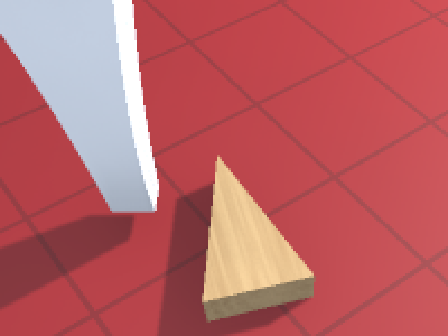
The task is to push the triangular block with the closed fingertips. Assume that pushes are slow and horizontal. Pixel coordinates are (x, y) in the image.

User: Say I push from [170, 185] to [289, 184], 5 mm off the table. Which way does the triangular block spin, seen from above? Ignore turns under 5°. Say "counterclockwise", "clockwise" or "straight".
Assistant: clockwise
